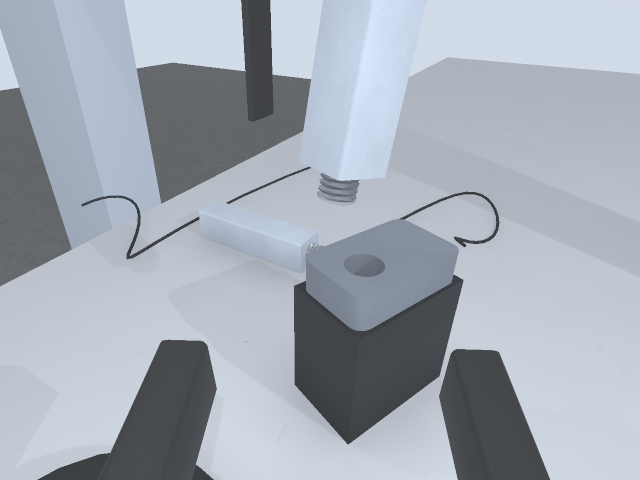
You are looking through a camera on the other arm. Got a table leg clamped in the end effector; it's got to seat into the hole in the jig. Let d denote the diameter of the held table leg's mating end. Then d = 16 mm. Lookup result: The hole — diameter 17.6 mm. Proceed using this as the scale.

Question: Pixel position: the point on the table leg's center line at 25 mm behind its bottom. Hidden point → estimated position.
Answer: (348, 135)

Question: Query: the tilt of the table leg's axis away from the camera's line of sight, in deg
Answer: 73

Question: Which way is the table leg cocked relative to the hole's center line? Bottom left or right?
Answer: Left

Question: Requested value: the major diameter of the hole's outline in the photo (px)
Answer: 41

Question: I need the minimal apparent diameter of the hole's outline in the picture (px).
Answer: 23

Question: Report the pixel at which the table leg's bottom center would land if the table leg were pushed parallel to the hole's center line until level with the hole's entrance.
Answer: (332, 258)

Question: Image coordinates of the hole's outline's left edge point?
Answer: (343, 263)

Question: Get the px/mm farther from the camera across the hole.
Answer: 1.3

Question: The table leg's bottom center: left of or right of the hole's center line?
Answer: Left

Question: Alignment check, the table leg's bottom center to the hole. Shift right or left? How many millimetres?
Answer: 13.5 mm right

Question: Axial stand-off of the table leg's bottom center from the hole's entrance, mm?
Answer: 28.6 mm

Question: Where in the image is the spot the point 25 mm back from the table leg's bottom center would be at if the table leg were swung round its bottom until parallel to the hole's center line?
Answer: (339, 136)

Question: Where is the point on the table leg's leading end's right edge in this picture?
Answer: (354, 202)

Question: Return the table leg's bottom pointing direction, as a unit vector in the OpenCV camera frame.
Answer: [-0.17, 0.90, 0.39]

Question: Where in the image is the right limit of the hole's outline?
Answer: (385, 266)

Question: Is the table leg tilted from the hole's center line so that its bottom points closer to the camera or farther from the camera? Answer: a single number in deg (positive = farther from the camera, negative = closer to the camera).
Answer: -8

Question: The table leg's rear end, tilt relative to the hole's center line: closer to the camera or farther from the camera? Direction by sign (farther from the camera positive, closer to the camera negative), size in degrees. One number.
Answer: 8

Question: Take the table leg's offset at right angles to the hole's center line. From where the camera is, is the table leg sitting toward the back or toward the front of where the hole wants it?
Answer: back

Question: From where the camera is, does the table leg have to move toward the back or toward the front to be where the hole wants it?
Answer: front
